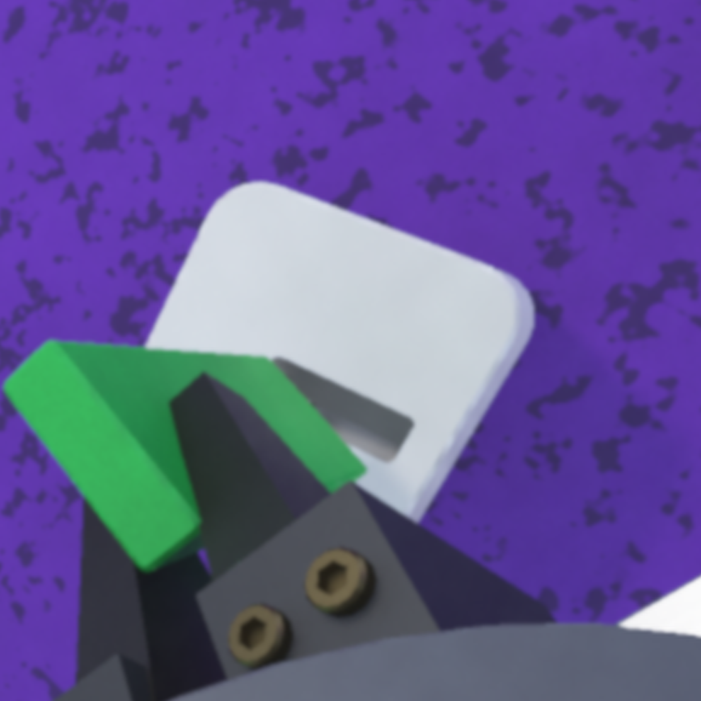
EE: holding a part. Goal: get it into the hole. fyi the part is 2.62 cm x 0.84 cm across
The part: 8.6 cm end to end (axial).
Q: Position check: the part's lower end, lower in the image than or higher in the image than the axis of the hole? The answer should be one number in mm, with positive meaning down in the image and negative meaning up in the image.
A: 2

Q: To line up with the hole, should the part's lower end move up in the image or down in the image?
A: up

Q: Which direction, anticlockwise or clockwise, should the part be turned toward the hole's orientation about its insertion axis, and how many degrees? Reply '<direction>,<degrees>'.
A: anticlockwise,22

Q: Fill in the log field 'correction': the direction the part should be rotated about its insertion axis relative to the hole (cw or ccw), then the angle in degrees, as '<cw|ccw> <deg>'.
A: ccw 22

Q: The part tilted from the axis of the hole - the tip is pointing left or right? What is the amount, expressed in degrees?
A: 1° left

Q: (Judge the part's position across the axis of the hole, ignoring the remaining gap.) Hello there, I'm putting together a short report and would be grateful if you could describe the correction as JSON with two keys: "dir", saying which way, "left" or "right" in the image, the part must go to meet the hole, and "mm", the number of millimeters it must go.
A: {"dir": "right", "mm": 2}

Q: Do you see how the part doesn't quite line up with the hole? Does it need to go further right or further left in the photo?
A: It needs to go further right.

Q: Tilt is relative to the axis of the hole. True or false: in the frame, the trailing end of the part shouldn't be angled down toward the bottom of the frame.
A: False

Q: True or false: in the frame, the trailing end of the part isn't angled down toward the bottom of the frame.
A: True
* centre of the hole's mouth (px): (331, 408)
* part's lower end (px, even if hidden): (296, 425)
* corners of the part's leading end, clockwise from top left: (232, 384), (264, 358), (365, 469), (330, 495)
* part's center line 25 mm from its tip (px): (255, 431)
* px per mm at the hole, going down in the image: 5.5
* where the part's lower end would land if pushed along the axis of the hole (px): (317, 420)
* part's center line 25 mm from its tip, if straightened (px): (252, 437)
